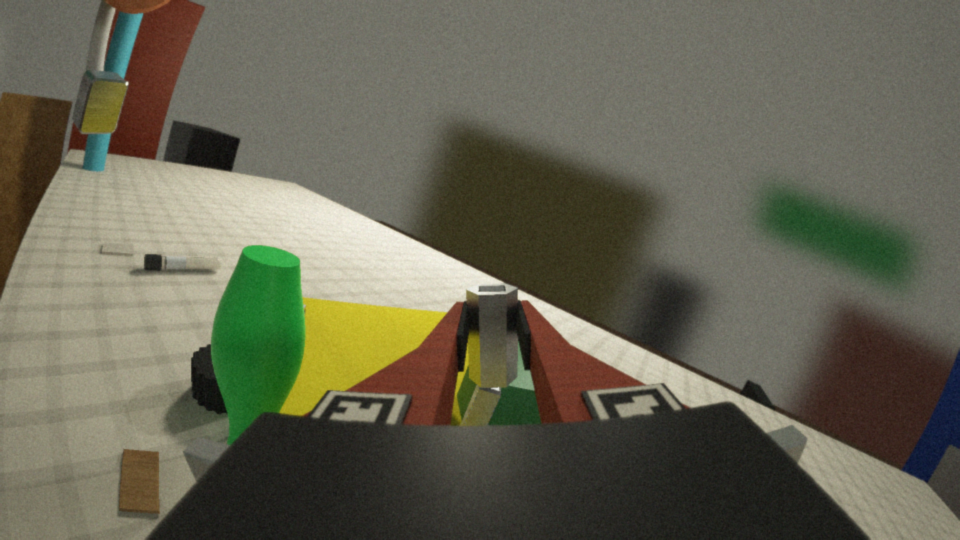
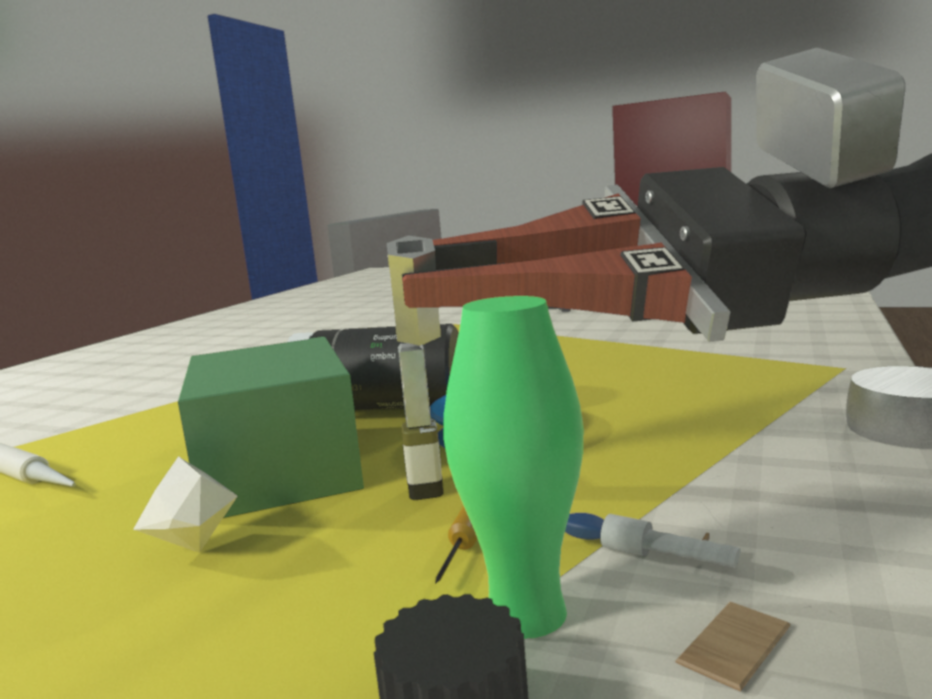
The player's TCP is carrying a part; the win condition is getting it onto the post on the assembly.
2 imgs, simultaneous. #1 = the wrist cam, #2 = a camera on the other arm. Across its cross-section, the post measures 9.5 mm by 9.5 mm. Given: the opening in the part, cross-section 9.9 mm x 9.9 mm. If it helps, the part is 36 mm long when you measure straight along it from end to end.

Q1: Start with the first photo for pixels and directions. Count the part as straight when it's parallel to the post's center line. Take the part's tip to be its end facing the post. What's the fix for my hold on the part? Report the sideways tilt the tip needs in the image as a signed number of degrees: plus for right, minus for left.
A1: -20°
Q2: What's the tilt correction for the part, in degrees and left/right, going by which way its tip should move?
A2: 20° left
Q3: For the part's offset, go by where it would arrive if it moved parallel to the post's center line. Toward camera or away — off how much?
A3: 3.5 mm toward the camera.
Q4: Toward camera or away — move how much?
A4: 3.5 mm away from the camera.
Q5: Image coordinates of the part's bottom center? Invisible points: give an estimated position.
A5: [493, 378]
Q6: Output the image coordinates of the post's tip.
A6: [491, 384]
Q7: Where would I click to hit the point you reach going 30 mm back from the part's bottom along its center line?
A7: [492, 305]
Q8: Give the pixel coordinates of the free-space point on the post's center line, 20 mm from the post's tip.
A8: [508, 341]
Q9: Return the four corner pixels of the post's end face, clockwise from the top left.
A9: [482, 376], [499, 382], [500, 391], [481, 385]
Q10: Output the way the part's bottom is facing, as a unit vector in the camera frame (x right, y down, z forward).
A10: [0.02, 0.98, 0.19]
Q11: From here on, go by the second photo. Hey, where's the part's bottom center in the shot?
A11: [417, 332]
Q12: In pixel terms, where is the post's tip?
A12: [410, 344]
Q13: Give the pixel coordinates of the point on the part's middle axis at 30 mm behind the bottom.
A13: [411, 262]
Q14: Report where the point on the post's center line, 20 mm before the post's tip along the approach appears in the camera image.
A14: [404, 293]
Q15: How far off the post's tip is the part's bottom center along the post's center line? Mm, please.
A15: 4.6 mm
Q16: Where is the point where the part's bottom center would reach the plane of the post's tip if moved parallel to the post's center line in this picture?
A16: [419, 344]
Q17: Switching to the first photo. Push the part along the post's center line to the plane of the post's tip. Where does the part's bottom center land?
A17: [489, 387]
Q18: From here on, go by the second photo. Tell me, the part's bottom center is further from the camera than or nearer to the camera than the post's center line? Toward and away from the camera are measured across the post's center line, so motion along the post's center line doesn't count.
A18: nearer
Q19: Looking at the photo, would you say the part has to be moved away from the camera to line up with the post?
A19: Yes
